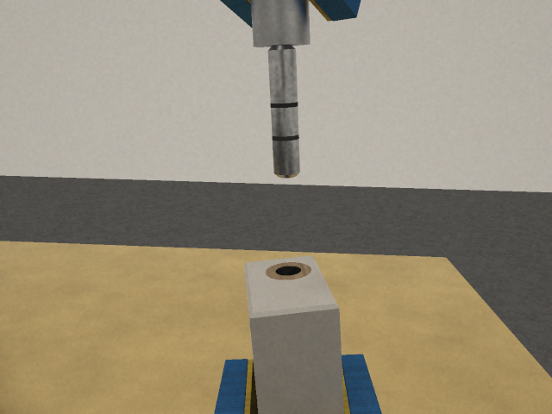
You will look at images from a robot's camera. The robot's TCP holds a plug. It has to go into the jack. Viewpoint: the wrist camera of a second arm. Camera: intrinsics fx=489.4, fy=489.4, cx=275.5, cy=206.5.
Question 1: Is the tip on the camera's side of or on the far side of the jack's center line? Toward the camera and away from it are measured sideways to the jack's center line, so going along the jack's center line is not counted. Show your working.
Tip at (287, 176), jack at (288, 270)
Gap along the axis ≈ 26.3 mm
Pushed straight in, it lands at (294, 277)
Its miss has a component of 6.7 px towards the camera
Scale that way ≈ 1.48 px/mm
Offset = 6.7 / 1.48 = 4.5 mm
So: Camera's side
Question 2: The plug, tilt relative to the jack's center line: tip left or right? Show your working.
Tip at (287, 176)
30 mm back along its center line: (281, 45)
If it were straight, that would be at (278, 46)
The difference has a component of 3.5 px right
At about 4.44 px/mm, that's 3.5 / 4.44 = 0.8 mm
Its back end leans asin(0.8 / 30) = 2° that way, so its tip points left
So: Left
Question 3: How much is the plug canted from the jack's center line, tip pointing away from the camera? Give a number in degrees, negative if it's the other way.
2
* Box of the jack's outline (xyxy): [275, 266, 301, 275]
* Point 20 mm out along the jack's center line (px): (283, 197)
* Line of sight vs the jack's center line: 68 degrees
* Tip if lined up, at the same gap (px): (281, 173)
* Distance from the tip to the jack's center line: 4.7 mm
